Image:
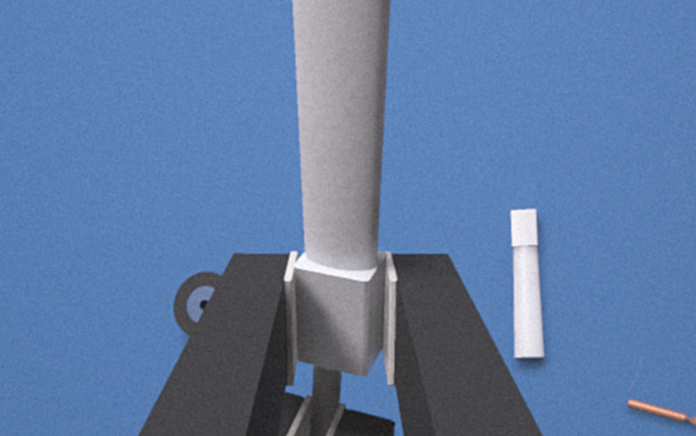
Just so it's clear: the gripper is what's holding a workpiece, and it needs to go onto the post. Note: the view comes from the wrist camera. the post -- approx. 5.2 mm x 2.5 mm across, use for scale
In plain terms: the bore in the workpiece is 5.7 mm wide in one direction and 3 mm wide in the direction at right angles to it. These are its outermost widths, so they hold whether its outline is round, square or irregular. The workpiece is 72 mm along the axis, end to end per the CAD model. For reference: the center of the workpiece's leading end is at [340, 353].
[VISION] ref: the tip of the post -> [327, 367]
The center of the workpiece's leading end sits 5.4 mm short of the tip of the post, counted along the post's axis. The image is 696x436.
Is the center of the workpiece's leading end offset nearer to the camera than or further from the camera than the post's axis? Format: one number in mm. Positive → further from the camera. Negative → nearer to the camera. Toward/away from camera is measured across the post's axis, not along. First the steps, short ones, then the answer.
Leading end at [340, 353], post at [327, 367]
Gap along the axis ≈ 5.4 mm
Pushed straight on, it lands at [339, 378]
Its miss has a component of 10.6 px nearer to the camera
Scale that way ≈ 3.74 px/mm
Offset = 10.6 / 3.74 = 2.8 mm
Answer: -2.8
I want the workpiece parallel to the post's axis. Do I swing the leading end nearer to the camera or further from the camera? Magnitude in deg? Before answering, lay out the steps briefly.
Leading end at [340, 353]
50 mm back along its center line: [340, 52]
If it were straight, that would be at [360, 56]
The difference has a component of 3.5 px further from the camera
At about 2.39 px/mm, that's 3.5 / 2.39 = 1.5 mm
Its rear end leans asin(1.5 / 50) = 2° that way, so its leading end points nearer to the camera
Answer: 2° further
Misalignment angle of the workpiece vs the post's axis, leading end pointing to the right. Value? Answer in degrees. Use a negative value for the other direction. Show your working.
Leading end at [340, 353]
50 mm back along its center line: [340, 52]
If it were straight, that would be at [360, 56]
The difference has a component of 19.9 px to the left
At about 7.48 px/mm, that's 19.9 / 7.48 = 2.7 mm
Its rear end leans asin(2.7 / 50) = 3° that way, so its leading end points to the right
Answer: 3
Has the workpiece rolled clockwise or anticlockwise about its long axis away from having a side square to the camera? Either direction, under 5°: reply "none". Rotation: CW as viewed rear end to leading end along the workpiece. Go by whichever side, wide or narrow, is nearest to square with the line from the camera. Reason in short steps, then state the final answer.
Across its leading end, its midline runs from [306, 345] to [375, 361]
Square to the camera, that would run from [303, 353] to [377, 353]
So it's rolled about 21° clockwise
Answer: Clockwise
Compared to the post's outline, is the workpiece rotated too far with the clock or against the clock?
with
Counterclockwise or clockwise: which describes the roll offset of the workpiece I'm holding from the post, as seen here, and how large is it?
Clockwise, 3°.
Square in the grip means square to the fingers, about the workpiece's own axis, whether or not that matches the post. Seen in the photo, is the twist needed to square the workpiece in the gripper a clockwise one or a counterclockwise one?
It's a counterclockwise twist.
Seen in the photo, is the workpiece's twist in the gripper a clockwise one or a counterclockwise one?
It's a clockwise twist.
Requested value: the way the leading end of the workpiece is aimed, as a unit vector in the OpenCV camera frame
[0.00, 0.85, 0.53]
